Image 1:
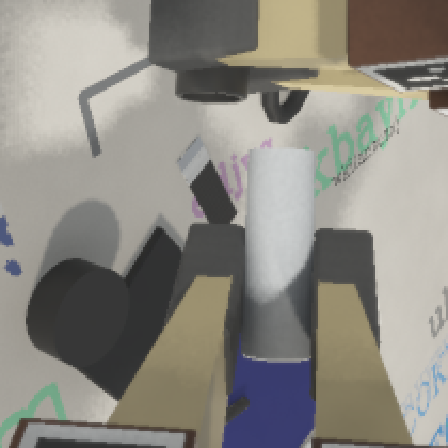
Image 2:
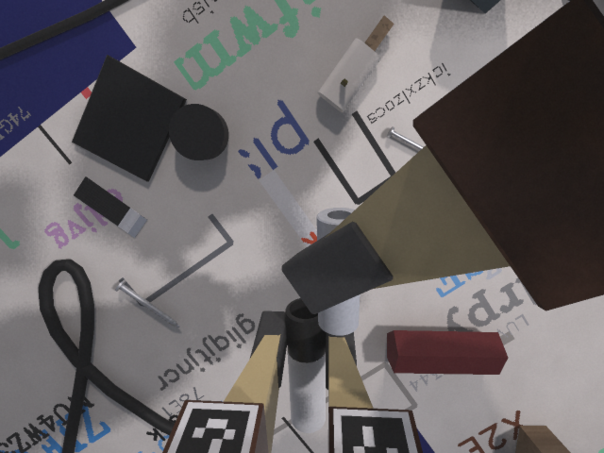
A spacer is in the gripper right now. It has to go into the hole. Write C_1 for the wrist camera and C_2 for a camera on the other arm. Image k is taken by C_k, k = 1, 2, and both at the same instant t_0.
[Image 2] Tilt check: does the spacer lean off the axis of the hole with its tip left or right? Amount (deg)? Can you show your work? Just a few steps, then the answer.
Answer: Tip at (338, 321)
20 mm back along its center line: (339, 248)
If it were straight, that would be at (339, 247)
The difference has a component of 0.6 px left
At about 4.56 px/mm, that's 0.6 / 4.56 = 0.1 mm
Its tail end leans asin(0.1 / 20) = 0° that way
Answer: 0°
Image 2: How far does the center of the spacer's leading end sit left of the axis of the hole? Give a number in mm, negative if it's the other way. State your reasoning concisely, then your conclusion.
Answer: Tip at (338, 321), hole at (305, 308)
Gap along the axis ≈ 10.5 mm
Pushed straight in, it lands at (337, 355)
Its miss has a component of 31.5 px right
Scale that way ≈ 3.56 px/mm
Offset = 31.5 / 3.56 = 8.8 mm
Answer: -8.8
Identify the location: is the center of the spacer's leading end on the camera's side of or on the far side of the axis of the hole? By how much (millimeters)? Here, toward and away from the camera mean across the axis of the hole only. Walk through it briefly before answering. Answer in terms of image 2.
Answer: Image 2: tip at (338, 321), hole at (305, 308)
Image 1: tip at (281, 151), hole at (211, 98)
Let g be the gap along the axis, d the offset away from image 2's camera, and s the offset to the right in image 2
s ≈ 8.9 mm
In image 2 it looks -3.3 mm out along the axis: 0.81 g + 0.59 d - 0.03 s = -3.3
In image 1 it looks 10.7 mm across the axis (right is positive): -0.81 d - 0.58 s = 10.7
Solving: g = 10.5 mm, d = -19.6 mm
Answer: camera's side, 19.6 mm
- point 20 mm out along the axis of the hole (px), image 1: (203, 217)
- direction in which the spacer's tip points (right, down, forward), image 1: [0.04, -0.97, 0.24]
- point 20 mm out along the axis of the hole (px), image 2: (304, 250)
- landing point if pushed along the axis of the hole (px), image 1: (284, 80)
